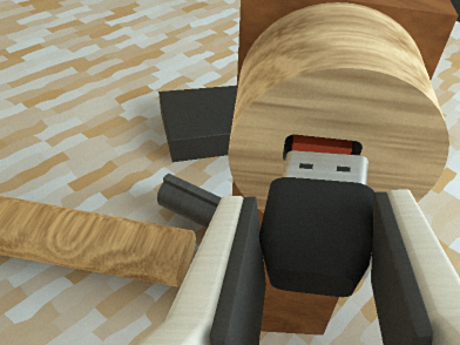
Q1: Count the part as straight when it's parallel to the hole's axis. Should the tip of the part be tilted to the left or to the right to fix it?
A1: The tip should be tilted to the left.
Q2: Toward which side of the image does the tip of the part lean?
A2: Right
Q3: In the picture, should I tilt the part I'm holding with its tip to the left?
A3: Yes
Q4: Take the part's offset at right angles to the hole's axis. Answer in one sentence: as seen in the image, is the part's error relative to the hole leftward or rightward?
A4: Its error is rightward.
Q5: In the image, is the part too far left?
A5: No
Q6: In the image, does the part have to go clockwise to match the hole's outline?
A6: Yes.
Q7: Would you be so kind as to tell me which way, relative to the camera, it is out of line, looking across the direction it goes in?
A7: Toward the camera
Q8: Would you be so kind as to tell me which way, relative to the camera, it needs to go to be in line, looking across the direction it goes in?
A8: Away from the camera
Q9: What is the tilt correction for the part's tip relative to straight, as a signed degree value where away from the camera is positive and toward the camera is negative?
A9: +8°
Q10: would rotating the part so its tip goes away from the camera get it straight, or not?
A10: yes
